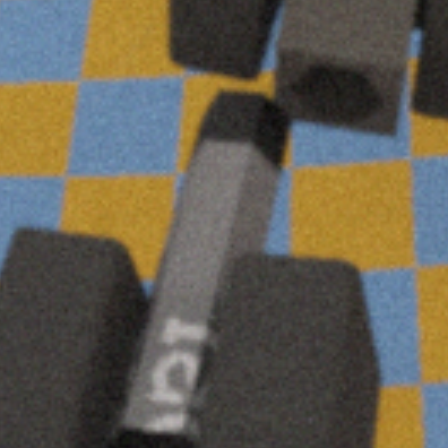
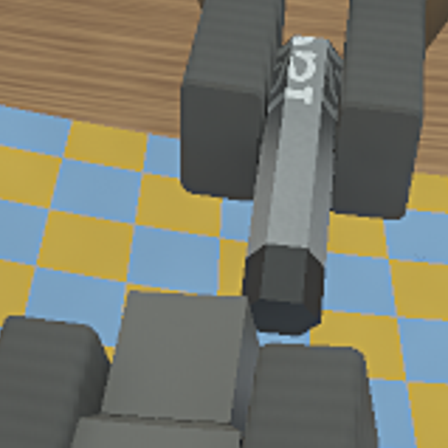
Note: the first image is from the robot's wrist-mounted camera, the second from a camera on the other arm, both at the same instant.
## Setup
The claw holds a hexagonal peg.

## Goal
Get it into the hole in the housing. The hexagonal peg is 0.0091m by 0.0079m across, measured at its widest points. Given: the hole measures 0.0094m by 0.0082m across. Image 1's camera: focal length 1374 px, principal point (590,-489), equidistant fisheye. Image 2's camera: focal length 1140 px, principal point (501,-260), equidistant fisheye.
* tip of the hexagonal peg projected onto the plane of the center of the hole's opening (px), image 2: (277,339)
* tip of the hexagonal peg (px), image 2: (279,318)
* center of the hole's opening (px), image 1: (336,94)

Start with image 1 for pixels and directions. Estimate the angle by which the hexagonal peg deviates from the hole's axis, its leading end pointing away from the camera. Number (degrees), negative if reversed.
5.6

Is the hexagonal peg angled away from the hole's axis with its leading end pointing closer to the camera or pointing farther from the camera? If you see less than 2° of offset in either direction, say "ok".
farther

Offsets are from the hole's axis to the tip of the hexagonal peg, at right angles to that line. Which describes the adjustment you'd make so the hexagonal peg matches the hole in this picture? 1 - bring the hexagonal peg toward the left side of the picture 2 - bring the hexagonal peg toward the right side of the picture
2

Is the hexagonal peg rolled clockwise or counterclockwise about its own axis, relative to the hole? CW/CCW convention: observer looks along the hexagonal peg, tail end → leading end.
counterclockwise
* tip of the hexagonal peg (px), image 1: (247,119)
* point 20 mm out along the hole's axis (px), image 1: (308,258)
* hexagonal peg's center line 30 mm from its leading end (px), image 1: (185,360)

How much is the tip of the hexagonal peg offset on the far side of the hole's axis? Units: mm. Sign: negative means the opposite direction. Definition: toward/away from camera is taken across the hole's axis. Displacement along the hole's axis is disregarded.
3.4

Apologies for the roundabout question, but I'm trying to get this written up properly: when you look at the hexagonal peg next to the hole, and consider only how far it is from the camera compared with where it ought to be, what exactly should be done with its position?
Move it closer to the camera
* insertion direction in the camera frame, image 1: [-0.01, -0.41, 0.91]
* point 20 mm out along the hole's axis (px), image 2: (222,188)
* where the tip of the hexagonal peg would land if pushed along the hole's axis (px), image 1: (252,97)
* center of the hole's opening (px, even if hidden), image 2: (197,322)

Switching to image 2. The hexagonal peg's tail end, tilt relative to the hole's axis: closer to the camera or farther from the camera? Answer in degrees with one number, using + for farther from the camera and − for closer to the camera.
-5.6
